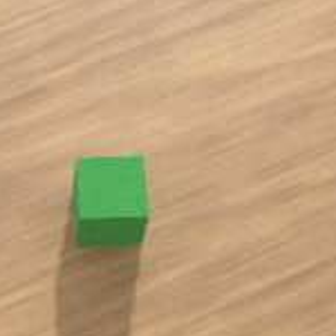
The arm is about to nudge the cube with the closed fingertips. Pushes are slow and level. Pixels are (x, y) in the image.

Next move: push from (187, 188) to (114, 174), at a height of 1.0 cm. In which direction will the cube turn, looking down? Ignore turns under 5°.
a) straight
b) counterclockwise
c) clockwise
b

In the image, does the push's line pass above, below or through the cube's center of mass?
Above it

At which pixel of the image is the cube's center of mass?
(109, 202)

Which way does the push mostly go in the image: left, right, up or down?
left
